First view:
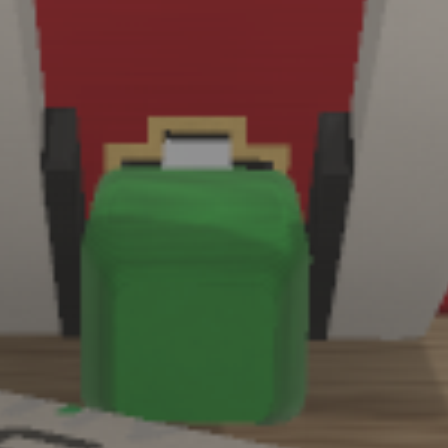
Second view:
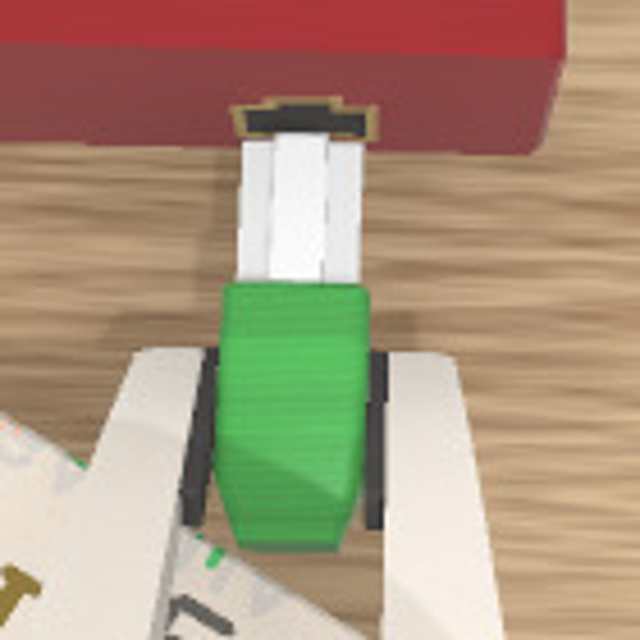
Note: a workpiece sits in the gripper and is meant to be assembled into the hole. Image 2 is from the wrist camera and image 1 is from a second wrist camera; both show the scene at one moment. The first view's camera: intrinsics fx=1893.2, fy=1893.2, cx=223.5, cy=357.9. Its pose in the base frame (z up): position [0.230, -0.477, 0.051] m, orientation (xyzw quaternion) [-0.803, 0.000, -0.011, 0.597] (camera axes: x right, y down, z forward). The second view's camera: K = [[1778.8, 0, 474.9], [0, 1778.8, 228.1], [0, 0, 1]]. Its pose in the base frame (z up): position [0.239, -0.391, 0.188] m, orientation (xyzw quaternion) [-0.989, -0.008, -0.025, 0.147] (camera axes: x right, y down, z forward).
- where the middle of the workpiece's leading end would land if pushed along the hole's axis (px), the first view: (196, 201)
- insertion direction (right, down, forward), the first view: [-0.01, -0.29, 0.96]
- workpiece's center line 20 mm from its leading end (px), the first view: (195, 273)
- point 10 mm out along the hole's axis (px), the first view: (196, 230)
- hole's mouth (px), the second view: (305, 122)
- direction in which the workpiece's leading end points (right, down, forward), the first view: [-0.01, -0.29, 0.96]
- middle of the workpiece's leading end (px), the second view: (304, 151)
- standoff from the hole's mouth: 3.0 mm
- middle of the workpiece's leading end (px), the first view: (196, 209)
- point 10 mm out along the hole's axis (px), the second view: (302, 218)
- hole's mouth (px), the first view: (196, 202)
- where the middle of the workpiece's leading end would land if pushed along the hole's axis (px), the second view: (305, 122)
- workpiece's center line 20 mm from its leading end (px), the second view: (296, 347)
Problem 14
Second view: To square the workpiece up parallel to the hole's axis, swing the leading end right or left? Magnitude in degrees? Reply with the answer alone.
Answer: 0°
